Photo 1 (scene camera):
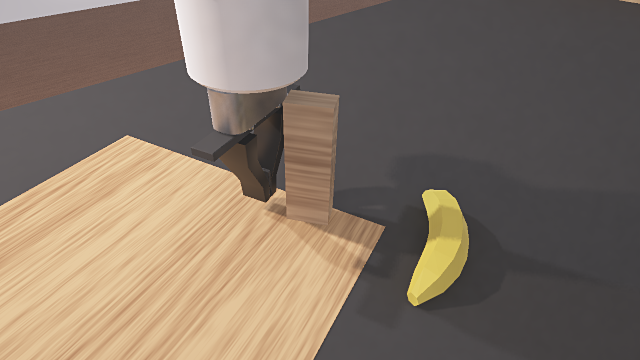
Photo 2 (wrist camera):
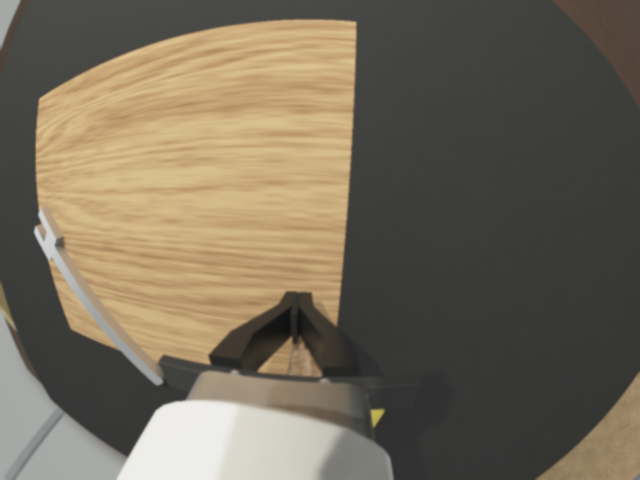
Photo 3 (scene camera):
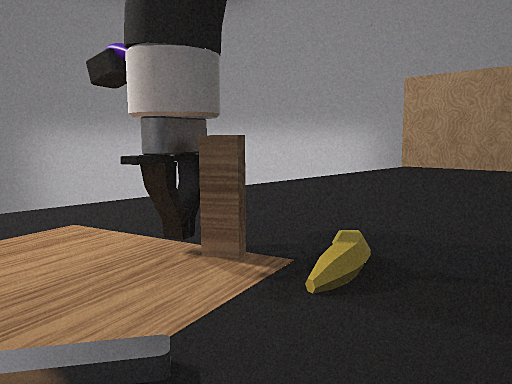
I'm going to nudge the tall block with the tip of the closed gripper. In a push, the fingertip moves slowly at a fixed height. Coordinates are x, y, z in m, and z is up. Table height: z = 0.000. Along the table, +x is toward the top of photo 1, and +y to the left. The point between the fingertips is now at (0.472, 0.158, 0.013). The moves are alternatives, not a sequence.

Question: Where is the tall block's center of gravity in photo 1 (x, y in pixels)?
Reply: (310, 162)

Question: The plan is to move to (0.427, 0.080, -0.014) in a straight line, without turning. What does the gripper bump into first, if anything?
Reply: The tall block

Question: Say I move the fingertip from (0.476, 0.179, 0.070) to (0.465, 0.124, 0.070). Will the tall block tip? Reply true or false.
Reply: true
